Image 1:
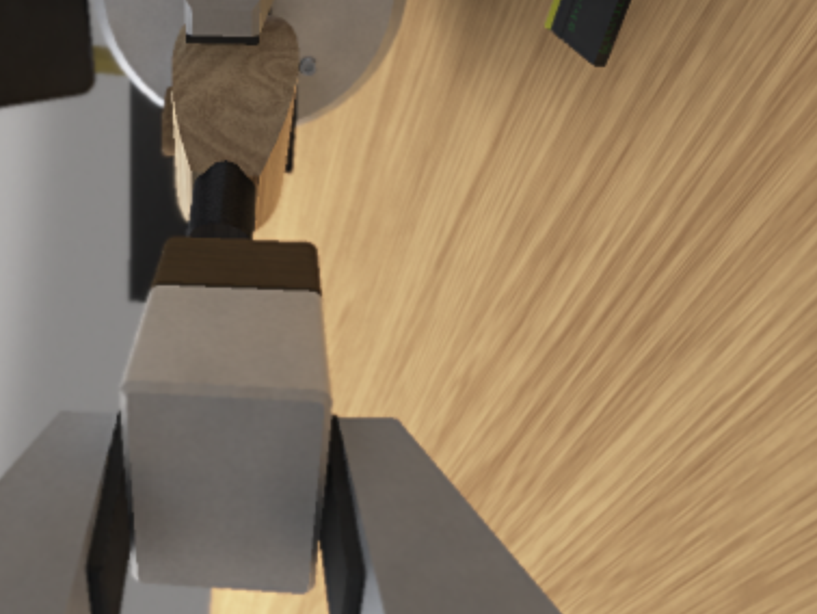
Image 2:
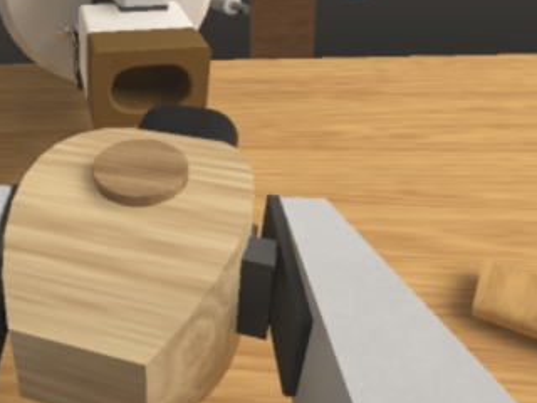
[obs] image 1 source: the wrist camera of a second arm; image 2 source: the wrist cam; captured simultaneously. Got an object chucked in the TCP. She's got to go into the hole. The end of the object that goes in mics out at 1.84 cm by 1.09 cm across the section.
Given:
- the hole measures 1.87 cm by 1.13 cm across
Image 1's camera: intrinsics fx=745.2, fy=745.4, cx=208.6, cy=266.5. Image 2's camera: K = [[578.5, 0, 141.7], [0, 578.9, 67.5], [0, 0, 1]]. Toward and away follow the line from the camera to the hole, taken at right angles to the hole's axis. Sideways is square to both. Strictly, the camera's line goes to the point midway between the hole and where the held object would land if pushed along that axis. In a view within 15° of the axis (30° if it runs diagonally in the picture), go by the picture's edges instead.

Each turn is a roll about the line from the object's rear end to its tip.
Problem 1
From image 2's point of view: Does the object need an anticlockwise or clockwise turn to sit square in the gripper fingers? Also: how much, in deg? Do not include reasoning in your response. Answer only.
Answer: Clockwise, 3°

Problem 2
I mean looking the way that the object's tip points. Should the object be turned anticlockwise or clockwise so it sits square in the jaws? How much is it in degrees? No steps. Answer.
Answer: Clockwise, 3°

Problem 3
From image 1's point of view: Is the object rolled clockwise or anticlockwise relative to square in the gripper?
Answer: Clockwise

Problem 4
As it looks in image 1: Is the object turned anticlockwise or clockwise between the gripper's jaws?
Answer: Clockwise
